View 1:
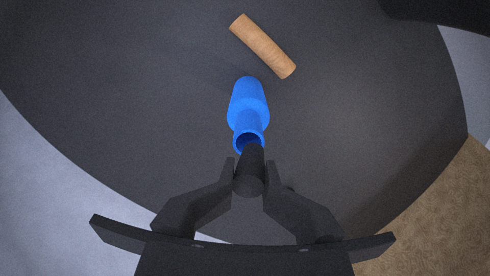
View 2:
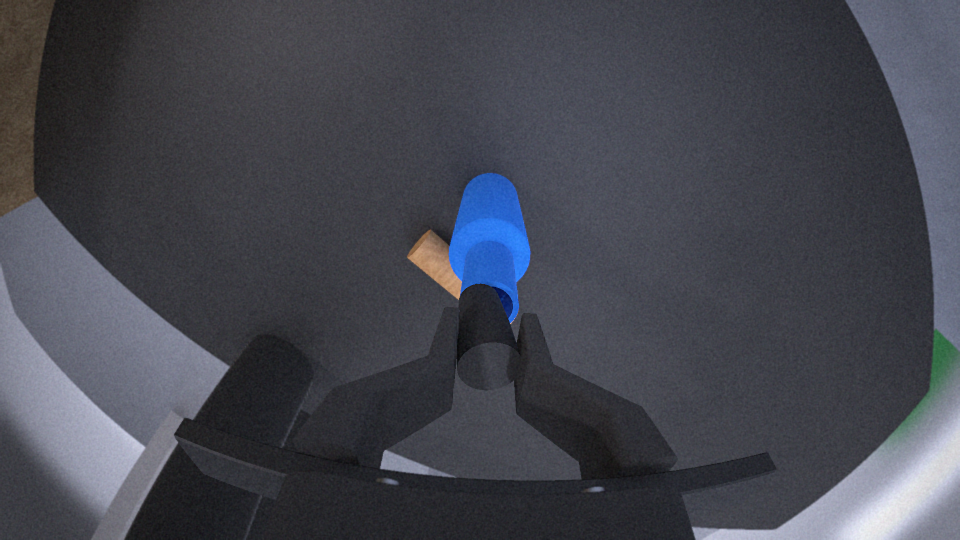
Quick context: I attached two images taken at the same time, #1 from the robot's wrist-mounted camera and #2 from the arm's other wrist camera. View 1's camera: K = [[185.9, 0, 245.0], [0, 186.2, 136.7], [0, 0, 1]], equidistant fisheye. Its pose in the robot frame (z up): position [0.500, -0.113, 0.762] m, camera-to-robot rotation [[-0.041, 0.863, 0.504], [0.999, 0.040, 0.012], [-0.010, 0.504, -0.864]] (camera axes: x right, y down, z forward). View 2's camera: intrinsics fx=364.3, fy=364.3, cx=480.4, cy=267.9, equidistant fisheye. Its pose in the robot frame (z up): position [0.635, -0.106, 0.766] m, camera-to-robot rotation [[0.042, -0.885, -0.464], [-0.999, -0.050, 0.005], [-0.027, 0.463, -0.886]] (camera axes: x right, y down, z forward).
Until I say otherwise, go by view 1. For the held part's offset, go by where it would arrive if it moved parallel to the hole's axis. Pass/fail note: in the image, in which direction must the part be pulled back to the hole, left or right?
Left
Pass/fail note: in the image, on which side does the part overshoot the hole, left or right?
Right
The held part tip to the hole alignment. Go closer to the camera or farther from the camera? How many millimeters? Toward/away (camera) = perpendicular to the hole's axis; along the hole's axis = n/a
4.2 mm closer
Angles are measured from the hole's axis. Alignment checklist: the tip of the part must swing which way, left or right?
left
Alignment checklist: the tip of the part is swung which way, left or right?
right
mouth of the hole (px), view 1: (248, 143)
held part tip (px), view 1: (253, 151)
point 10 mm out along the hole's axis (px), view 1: (248, 152)
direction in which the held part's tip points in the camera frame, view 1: [0.13, -0.50, 0.85]
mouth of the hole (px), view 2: (488, 307)
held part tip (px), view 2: (479, 301)
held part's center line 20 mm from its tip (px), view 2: (485, 338)
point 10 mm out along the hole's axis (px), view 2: (488, 324)
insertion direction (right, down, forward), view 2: [0.03, -0.46, 0.89]
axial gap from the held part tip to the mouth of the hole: 2.7 mm
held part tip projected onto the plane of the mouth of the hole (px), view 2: (479, 297)
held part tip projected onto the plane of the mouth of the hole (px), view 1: (253, 148)
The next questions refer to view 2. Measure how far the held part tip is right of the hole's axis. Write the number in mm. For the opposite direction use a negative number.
-3.4
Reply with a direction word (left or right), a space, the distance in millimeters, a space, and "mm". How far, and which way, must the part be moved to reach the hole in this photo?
right 3.4 mm
